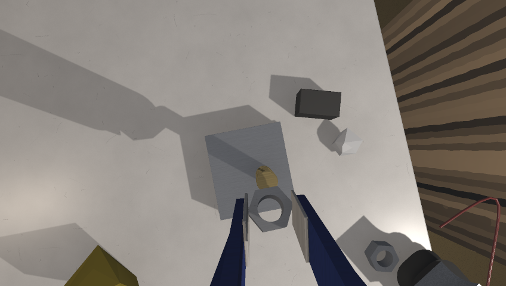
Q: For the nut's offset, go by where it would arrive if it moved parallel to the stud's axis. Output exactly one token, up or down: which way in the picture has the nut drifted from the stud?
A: down
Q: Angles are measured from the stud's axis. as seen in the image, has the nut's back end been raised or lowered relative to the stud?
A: it's been raised.
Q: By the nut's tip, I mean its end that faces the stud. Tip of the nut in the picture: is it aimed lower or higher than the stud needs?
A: lower
